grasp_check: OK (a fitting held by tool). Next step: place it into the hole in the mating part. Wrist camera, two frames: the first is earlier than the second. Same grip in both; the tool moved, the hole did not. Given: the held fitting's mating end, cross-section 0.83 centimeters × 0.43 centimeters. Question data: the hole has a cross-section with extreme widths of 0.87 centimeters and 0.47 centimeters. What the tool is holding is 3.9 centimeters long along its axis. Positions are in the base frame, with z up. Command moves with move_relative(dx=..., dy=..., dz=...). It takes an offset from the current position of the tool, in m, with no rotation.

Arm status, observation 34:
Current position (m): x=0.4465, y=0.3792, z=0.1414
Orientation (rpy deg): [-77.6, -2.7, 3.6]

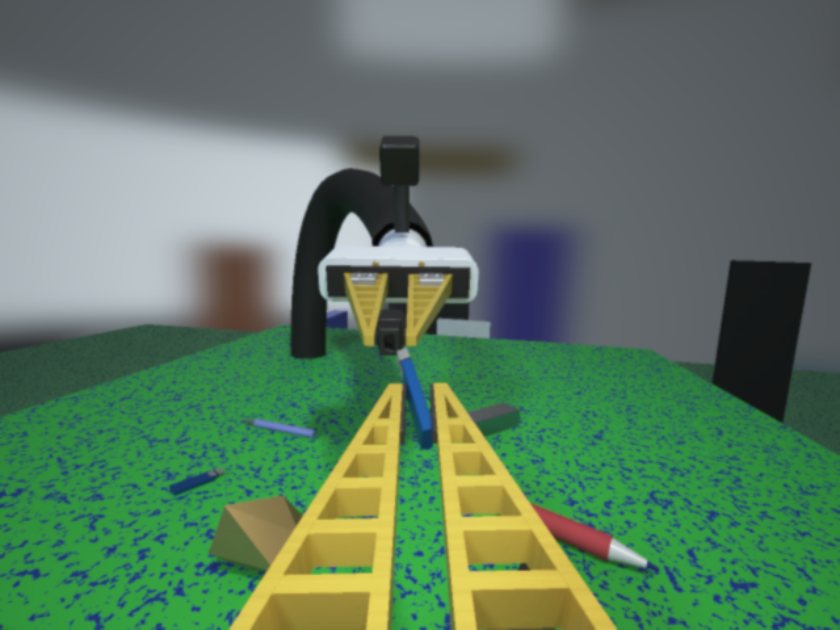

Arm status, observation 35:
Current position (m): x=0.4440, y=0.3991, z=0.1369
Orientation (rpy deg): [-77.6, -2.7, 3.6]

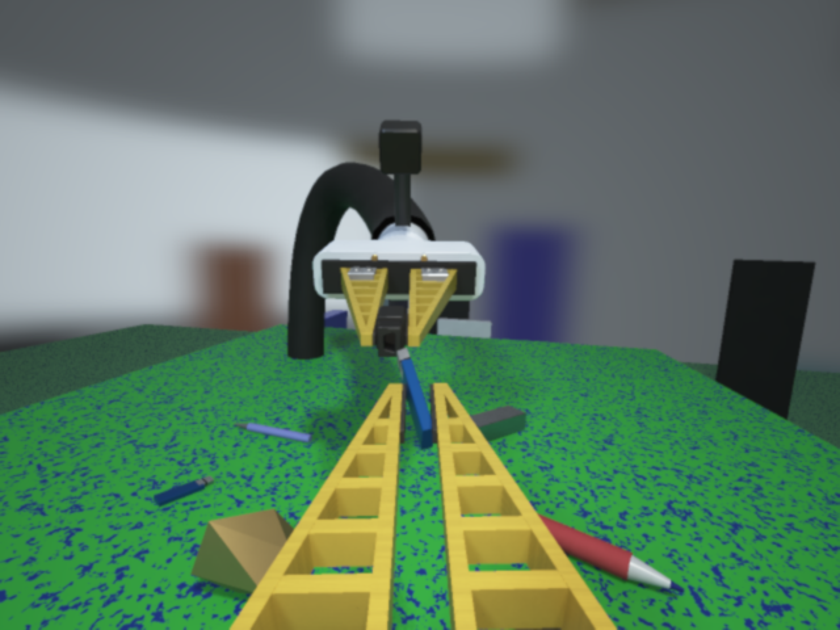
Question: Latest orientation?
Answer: [-77.6, -2.7, 3.6]
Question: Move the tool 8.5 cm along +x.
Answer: move_relative(dx=0.0850, dy=0.0000, dz=0.0000)
